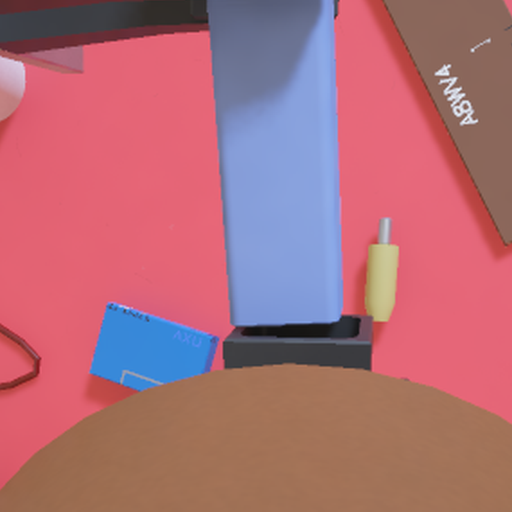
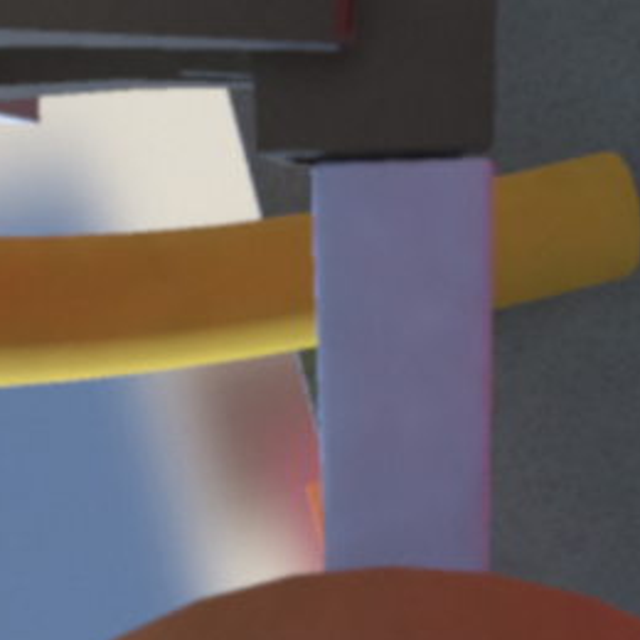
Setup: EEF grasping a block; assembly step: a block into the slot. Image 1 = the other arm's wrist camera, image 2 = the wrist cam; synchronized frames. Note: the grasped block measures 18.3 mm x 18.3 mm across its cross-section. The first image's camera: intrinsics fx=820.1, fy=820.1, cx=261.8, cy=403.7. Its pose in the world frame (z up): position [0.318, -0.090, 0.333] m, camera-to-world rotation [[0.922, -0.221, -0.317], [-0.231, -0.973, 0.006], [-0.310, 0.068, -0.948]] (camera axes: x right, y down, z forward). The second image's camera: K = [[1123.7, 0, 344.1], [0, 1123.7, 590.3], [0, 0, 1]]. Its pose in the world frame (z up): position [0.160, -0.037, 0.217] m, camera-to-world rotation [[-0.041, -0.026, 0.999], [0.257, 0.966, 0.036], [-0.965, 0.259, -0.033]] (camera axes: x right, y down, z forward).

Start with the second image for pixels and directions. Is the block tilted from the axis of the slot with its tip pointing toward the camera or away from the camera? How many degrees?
Away, 3 degrees

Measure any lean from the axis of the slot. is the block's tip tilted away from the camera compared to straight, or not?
yes

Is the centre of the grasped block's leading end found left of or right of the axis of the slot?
Right

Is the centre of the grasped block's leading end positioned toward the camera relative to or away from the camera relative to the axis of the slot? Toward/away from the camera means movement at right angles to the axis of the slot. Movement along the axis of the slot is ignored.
Toward

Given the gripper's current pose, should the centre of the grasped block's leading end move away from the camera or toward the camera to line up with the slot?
Away

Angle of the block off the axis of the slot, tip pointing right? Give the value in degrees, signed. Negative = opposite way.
0
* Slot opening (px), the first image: [303, 326]
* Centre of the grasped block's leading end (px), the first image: [289, 315]
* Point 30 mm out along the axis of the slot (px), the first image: [303, 141]
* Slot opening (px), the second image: [378, 158]
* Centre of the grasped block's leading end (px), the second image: [402, 169]
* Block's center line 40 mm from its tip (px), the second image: [406, 535]
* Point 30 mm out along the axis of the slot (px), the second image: [383, 432]
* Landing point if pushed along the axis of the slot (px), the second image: [402, 156]
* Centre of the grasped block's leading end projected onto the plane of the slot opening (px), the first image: [289, 322]
